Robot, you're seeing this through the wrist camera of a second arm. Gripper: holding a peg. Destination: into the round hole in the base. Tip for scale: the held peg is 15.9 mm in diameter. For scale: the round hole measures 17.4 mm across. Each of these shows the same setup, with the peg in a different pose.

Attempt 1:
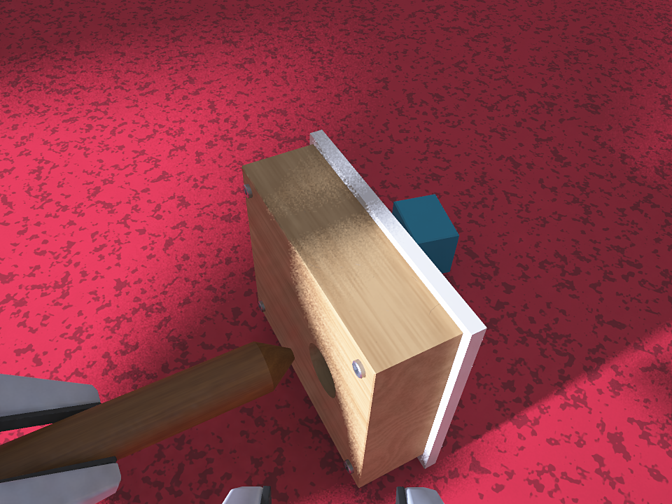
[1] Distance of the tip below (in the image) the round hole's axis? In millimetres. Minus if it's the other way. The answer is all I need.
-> -8
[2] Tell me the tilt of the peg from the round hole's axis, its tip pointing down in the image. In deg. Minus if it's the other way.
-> 0

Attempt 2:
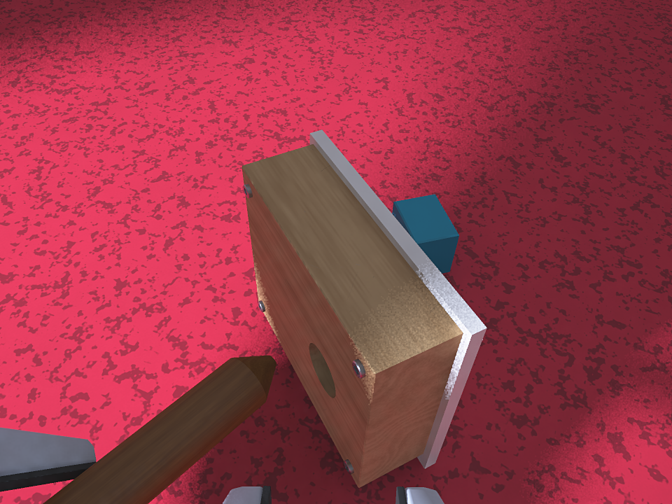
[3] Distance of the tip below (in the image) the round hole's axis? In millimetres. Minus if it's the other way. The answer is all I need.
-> -8
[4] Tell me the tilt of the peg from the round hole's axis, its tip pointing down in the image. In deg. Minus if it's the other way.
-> -15

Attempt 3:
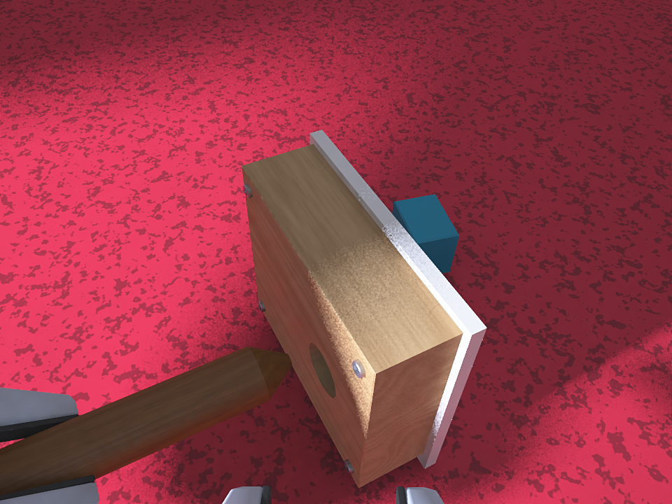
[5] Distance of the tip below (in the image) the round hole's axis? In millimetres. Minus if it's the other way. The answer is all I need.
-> -6
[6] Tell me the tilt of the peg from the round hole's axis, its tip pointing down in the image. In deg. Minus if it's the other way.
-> 0

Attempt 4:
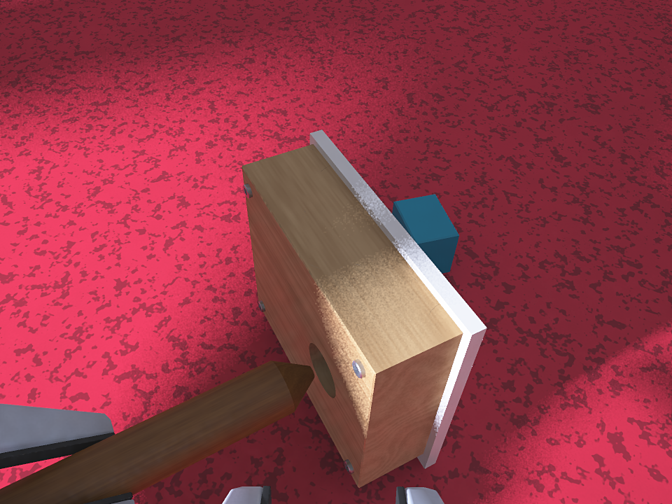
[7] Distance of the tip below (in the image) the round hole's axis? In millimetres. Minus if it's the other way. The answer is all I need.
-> -1
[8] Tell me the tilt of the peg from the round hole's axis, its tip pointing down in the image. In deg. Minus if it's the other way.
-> -2

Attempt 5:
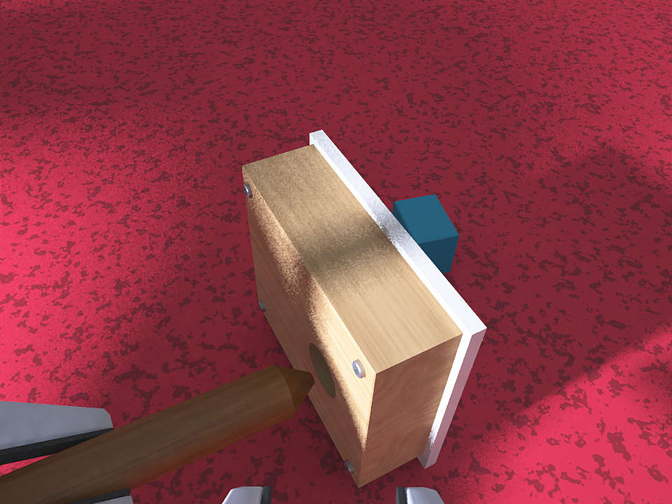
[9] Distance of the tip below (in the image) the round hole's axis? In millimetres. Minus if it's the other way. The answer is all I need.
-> 1
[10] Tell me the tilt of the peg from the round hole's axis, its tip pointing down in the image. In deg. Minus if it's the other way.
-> 1

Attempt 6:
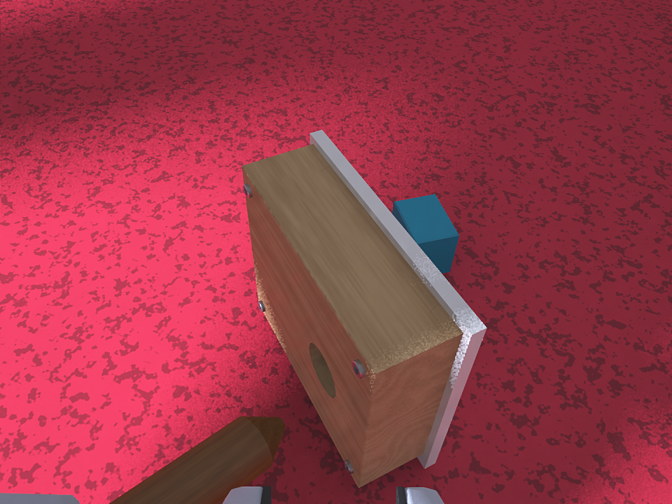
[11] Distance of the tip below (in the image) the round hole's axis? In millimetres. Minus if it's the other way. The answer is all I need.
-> 9
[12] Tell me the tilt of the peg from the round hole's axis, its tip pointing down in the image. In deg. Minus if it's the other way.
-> -9

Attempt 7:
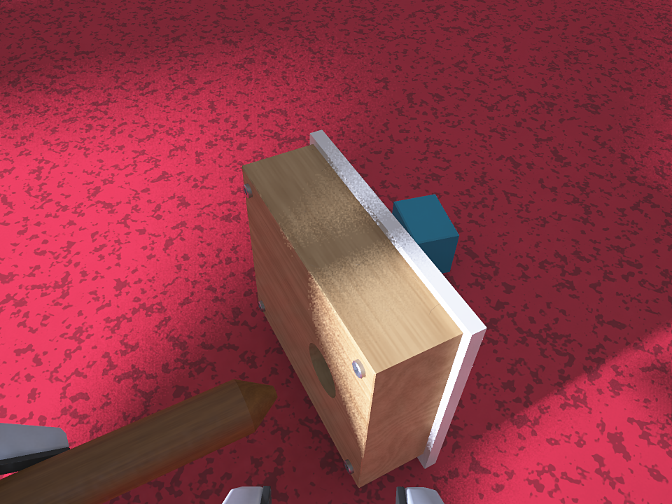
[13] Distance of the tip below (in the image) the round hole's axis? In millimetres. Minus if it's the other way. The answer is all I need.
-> 0
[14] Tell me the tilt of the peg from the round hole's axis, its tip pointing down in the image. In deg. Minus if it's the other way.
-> 0

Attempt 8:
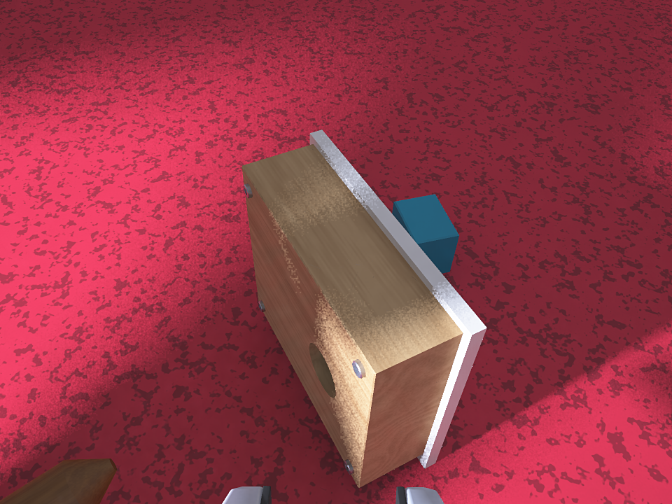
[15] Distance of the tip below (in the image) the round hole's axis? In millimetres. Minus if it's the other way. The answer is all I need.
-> 0
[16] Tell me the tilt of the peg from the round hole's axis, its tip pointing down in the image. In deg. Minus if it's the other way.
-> -10
